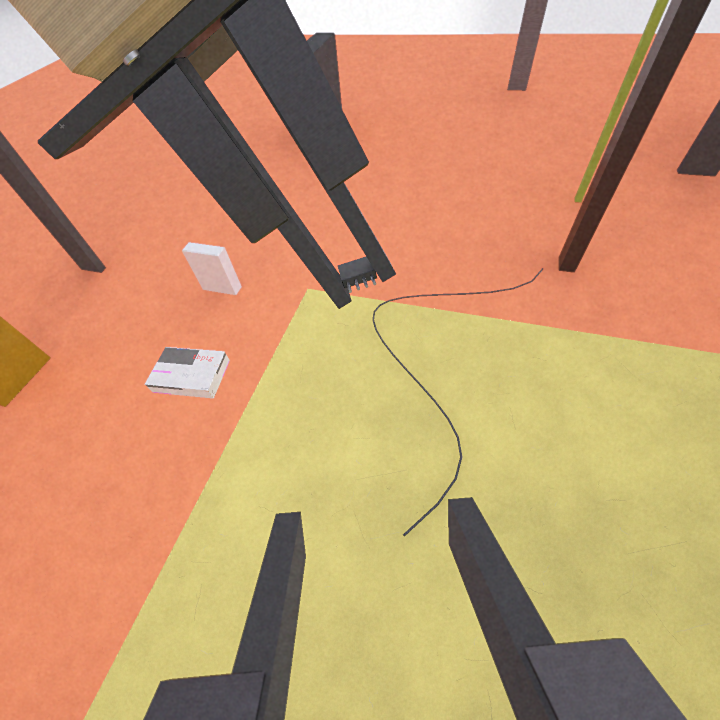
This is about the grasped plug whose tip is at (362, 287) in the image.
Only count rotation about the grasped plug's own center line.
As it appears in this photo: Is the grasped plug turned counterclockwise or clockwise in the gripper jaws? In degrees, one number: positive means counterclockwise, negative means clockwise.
-16.2
